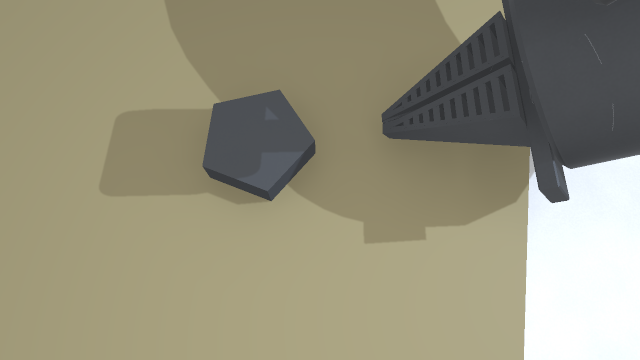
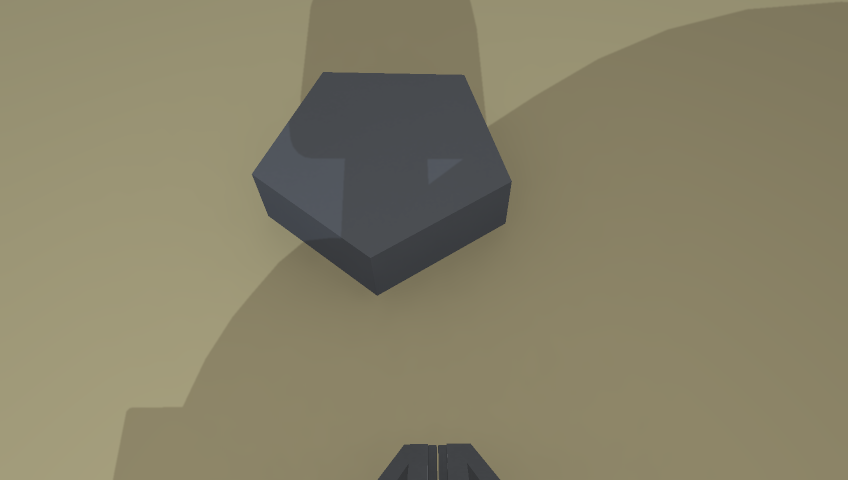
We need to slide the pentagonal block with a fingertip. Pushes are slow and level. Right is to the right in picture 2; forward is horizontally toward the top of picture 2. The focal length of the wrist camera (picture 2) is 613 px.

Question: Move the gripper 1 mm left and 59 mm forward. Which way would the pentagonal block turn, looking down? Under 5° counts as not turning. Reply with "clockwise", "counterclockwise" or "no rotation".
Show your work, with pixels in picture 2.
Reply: The push goes from (437, 461) to (430, 161).
In picture 2, it goes mostly up.
The center of mass is at (386, 168).
The push's line passes right of the center of mass.
Pushing up, right of the center of mass, turns it counterclockwise.
Answer: counterclockwise
